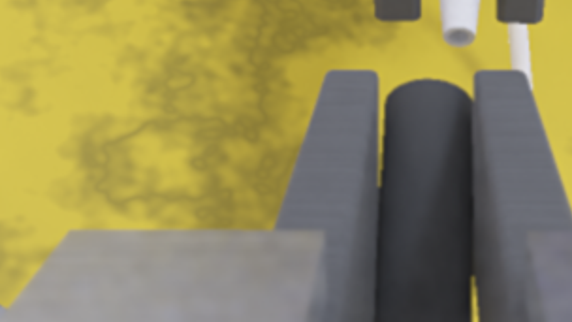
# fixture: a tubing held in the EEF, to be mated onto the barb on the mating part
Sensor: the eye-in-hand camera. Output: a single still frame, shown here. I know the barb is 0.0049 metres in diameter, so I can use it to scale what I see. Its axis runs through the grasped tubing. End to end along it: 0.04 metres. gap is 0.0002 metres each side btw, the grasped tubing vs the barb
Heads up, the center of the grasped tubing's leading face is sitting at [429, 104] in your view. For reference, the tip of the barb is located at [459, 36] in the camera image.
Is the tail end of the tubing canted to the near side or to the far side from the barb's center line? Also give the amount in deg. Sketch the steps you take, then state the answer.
If it were straight, the tubing would be seen about 54° from end-on
It's seen about 53° from end-on
Its tail end leans 54 - 53 = 1° to the near side, so its leading end points to the far side
Answer: 1° to the near side

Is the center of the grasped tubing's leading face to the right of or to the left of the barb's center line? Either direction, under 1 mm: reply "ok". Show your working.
Leading end at [429, 104], barb at [459, 36]
Gap along the axis ≈ 8.7 mm
Pushed straight on, it lands at [430, 46]
Its miss has a component of 28.0 px left
Scale that way ≈ 8.32 px/mm
Offset = 28.0 / 8.32 = 3.4 mm
Answer: Left

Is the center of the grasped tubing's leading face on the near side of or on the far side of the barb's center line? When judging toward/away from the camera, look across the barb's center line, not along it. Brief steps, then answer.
Leading end at [429, 104], barb at [459, 36]
Gap along the axis ≈ 8.7 mm
Pushed straight on, it lands at [430, 46]
Its miss has a component of 10.4 px to the far side
Scale that way ≈ 5.21 px/mm
Offset = 10.4 / 5.21 = 2.0 mm
Answer: Far side

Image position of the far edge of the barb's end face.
[458, 46]

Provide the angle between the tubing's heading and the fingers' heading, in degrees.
39
